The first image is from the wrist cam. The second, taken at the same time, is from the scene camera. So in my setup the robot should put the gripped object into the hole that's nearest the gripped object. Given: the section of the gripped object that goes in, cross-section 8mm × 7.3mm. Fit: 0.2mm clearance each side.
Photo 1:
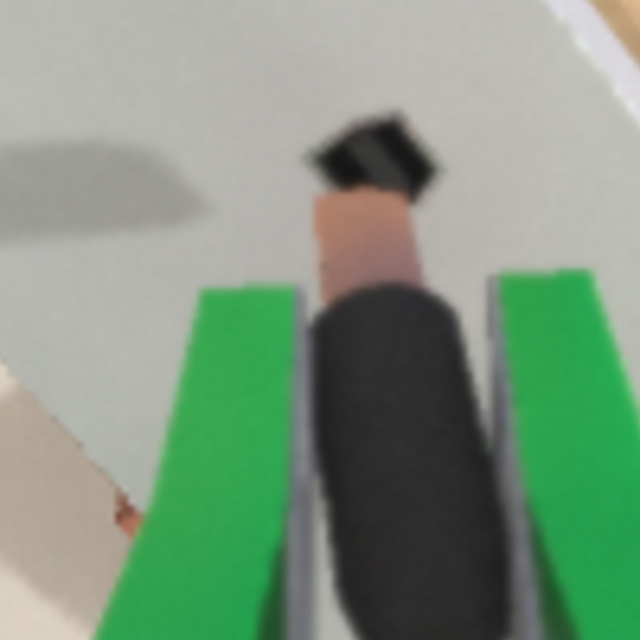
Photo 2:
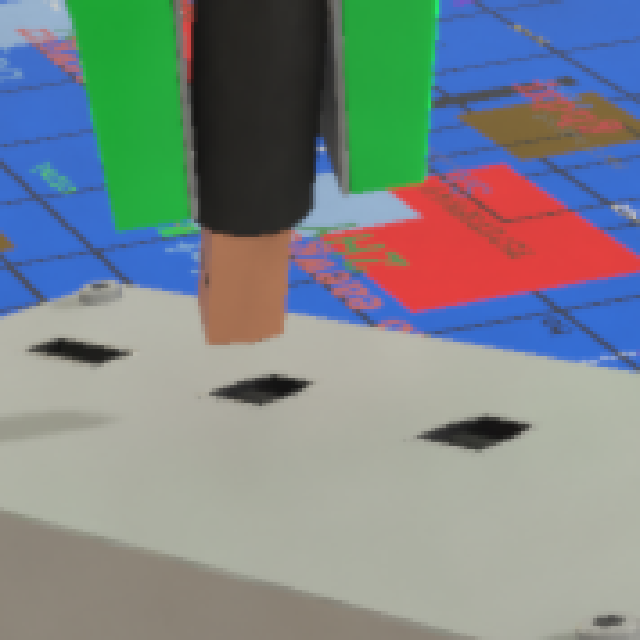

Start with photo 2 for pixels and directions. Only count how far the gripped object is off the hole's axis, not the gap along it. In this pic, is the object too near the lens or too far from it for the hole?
Too near
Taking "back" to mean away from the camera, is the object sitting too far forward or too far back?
too far forward
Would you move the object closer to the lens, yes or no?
No
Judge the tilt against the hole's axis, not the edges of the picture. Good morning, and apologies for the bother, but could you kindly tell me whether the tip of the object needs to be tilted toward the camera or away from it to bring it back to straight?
Toward
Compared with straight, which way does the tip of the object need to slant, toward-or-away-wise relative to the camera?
Toward the camera
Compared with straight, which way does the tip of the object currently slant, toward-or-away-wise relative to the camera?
Away from the camera
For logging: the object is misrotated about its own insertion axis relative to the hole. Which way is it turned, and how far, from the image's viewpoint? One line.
clockwise 34 degrees
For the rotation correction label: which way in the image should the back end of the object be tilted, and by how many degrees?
Left, 8°
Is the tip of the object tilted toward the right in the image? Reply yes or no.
no
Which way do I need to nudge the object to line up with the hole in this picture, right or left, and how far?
Right, 1.6 mm
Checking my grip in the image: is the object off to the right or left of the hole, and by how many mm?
Left, 1.6 mm
